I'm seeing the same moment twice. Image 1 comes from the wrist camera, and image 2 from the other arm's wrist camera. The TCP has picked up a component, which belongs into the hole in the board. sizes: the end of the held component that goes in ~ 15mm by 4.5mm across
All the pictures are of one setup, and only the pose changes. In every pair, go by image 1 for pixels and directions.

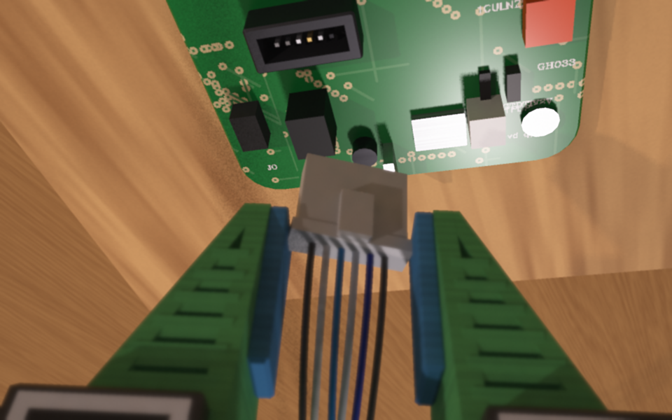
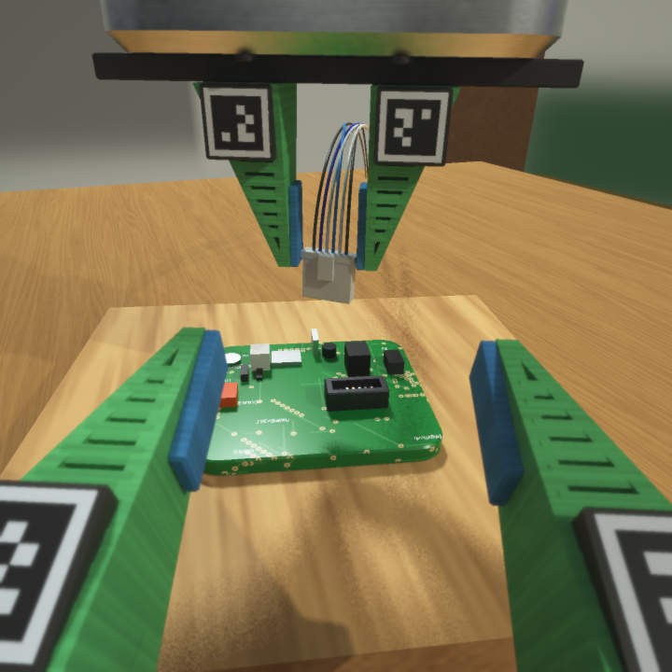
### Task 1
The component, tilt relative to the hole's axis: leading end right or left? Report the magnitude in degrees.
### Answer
right, 1.2°
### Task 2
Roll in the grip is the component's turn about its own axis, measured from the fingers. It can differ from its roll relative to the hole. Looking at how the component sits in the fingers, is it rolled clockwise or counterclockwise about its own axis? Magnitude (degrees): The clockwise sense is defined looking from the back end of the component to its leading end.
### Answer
clockwise, 12.7°

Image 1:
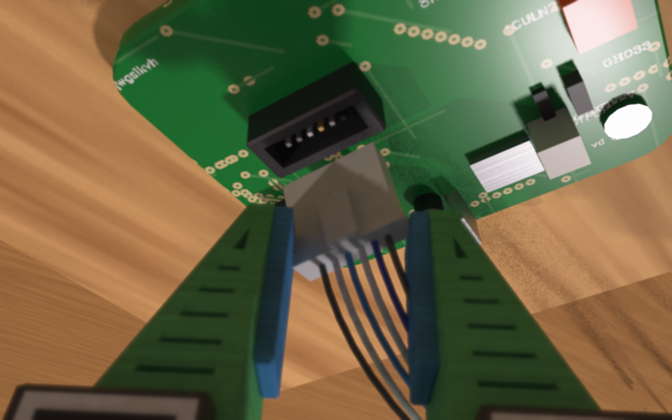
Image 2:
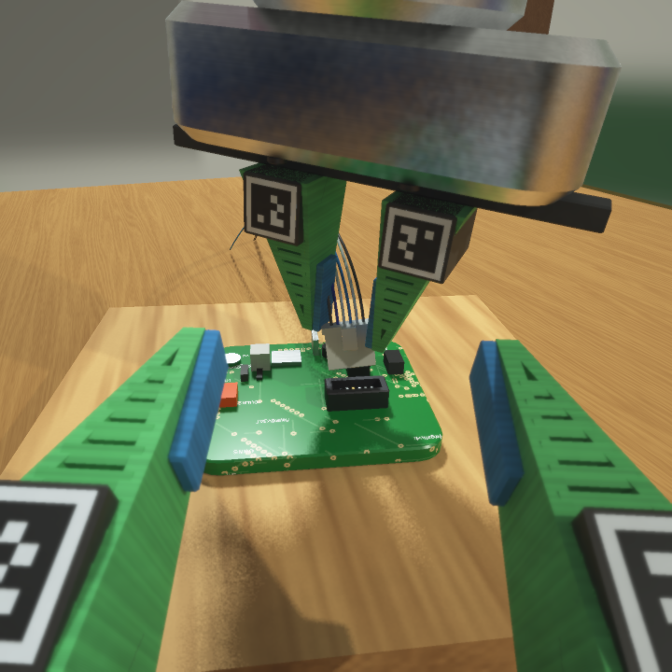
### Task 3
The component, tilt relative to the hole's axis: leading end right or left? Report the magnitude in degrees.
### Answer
left, 8.9°
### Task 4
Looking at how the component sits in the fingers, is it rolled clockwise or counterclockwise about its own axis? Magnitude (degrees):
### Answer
counterclockwise, 27.1°

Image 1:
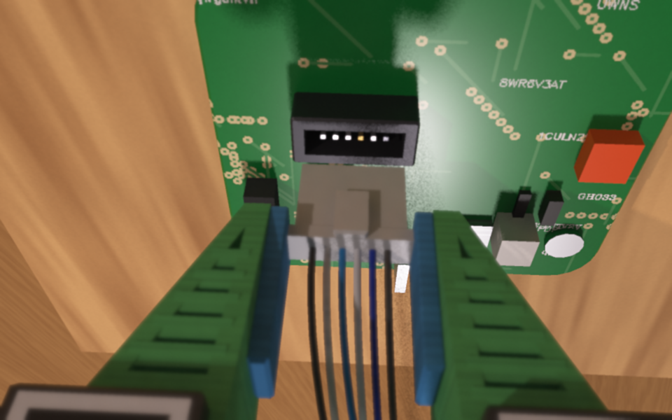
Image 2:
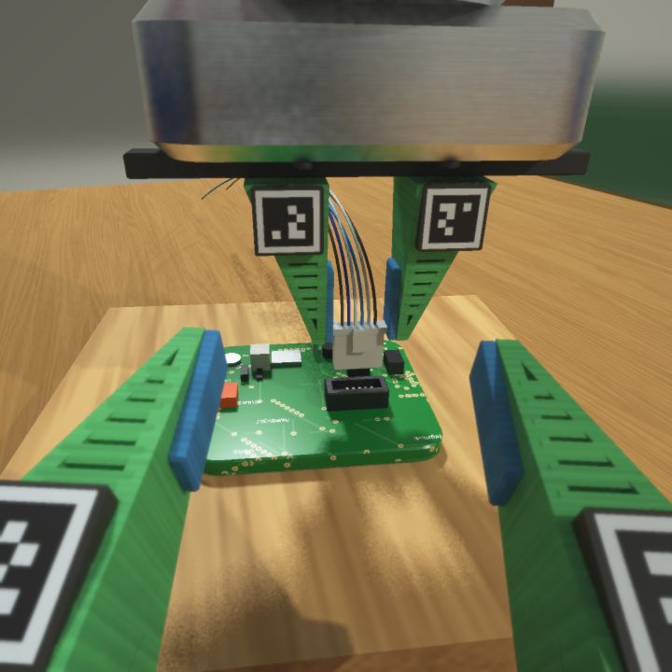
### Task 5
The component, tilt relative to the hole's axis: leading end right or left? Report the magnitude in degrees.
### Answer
0.0°
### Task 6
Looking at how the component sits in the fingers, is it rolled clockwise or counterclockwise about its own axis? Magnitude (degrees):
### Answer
0.0°

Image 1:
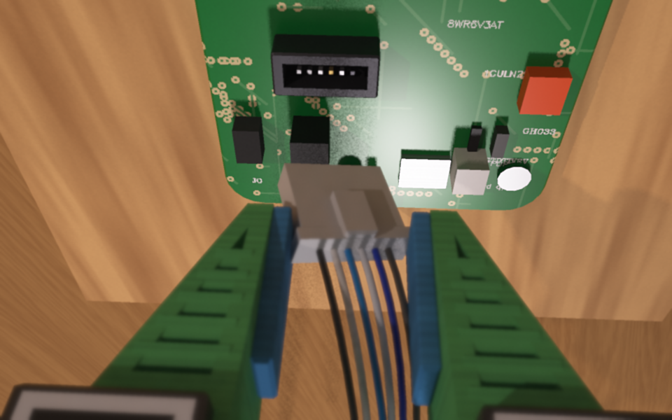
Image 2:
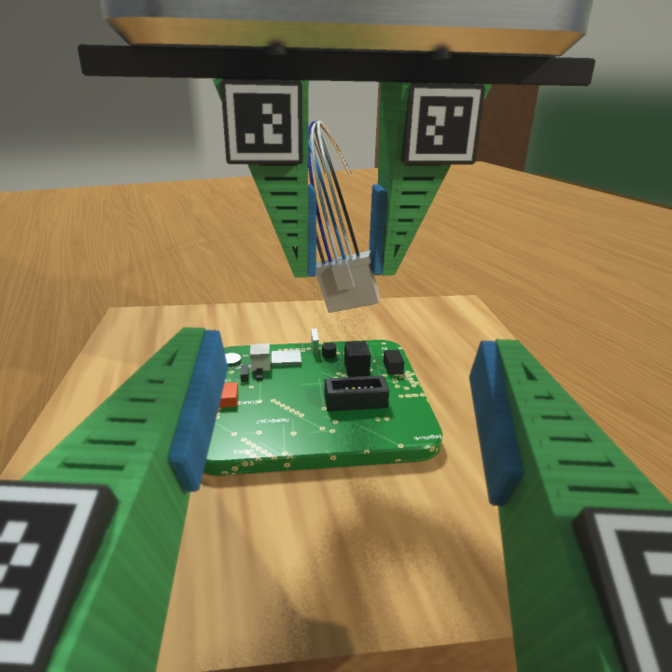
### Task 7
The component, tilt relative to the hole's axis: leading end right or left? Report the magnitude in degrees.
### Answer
left, 16.6°
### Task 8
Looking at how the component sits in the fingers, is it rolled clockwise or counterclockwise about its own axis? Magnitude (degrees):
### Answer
clockwise, 16.7°

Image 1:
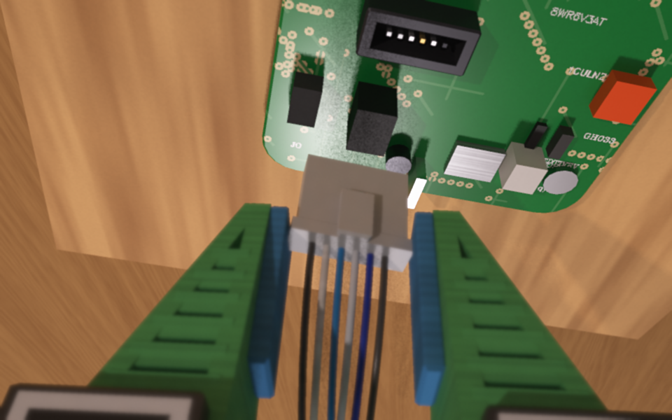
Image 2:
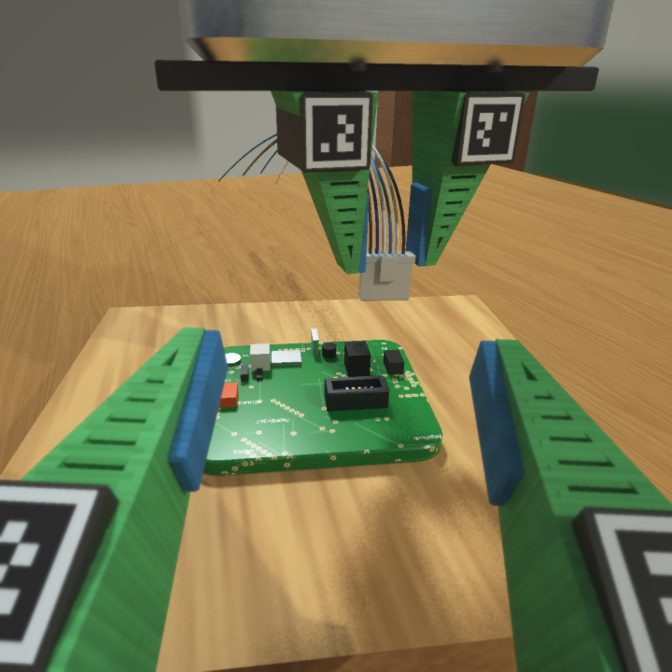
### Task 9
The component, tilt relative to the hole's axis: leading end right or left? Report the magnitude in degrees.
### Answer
right, 2.1°
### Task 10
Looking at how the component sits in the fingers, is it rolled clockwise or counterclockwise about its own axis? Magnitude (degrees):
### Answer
clockwise, 12.0°

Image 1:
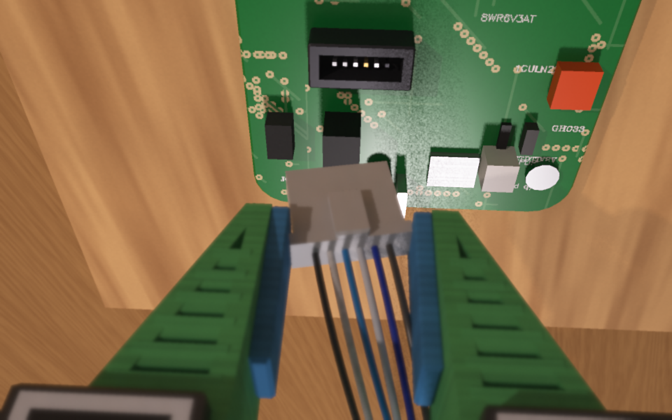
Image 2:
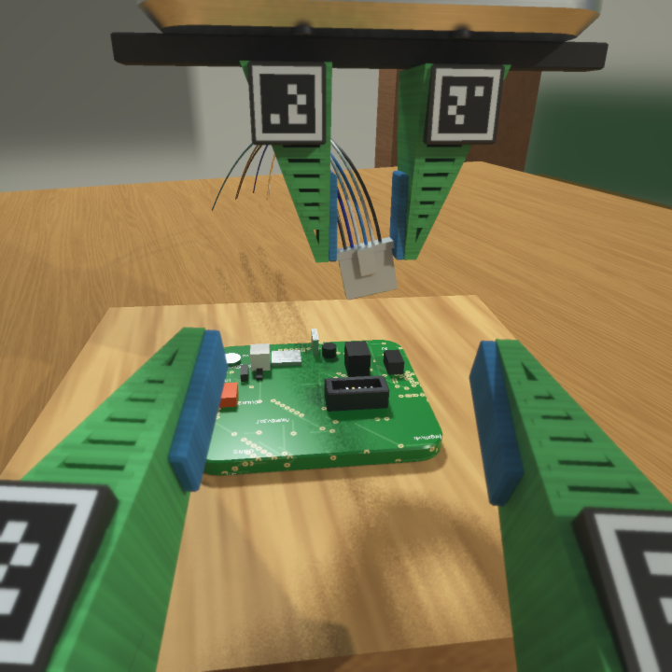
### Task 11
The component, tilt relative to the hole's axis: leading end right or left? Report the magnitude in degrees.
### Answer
left, 11.6°
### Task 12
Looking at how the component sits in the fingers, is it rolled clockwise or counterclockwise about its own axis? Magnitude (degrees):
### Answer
clockwise, 0.5°
